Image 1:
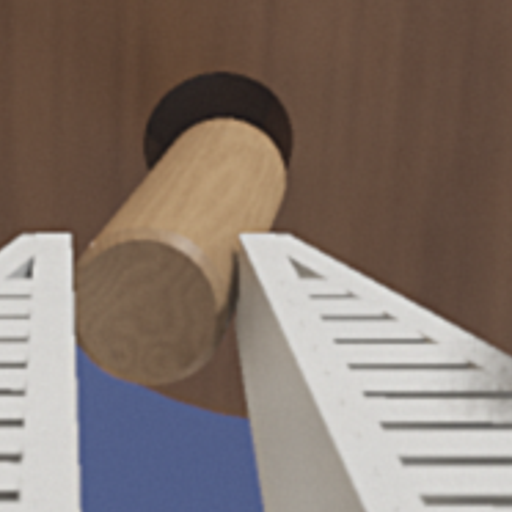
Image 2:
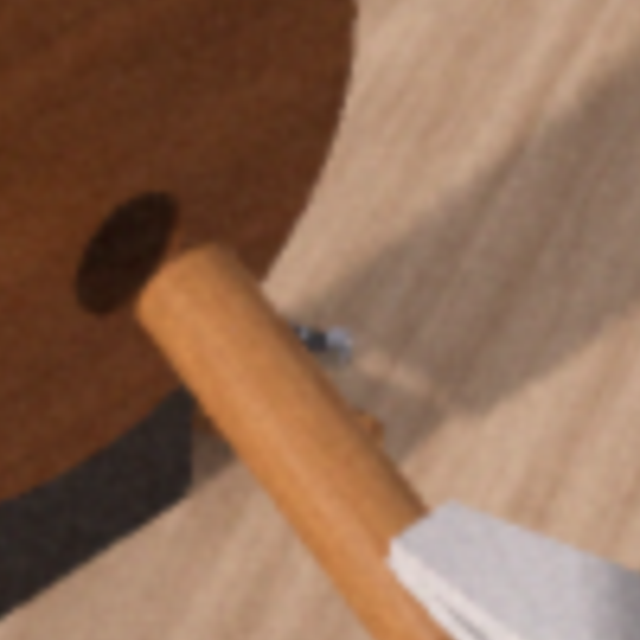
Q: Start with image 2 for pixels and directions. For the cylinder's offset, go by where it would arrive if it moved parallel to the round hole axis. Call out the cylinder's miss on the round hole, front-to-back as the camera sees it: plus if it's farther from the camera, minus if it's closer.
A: +1 mm
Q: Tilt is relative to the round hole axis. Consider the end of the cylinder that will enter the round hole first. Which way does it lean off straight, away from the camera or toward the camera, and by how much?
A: Toward the camera, 5°
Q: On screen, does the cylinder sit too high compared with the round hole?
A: Yes
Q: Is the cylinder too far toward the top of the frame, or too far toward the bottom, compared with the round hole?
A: Too far toward the top
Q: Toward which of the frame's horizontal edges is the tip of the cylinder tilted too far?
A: Toward the top edge
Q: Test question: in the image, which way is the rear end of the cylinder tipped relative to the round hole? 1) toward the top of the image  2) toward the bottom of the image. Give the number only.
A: 2
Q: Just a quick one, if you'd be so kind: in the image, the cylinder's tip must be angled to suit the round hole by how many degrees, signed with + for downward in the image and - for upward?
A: +14°
